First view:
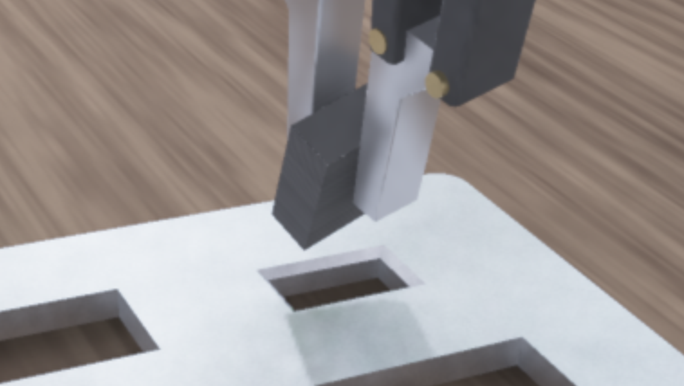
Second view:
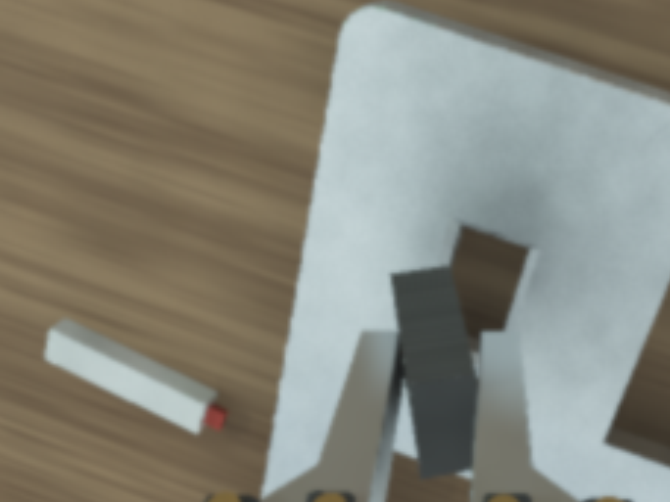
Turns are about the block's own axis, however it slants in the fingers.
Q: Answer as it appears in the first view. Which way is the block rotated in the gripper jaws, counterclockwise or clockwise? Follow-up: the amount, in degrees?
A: 1° counterclockwise
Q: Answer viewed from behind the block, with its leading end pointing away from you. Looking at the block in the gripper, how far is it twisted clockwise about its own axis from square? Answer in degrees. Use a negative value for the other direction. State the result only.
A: -1
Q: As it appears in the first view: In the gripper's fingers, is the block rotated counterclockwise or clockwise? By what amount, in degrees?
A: 1° counterclockwise
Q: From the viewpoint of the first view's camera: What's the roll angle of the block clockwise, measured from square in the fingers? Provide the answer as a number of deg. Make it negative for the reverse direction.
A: -1
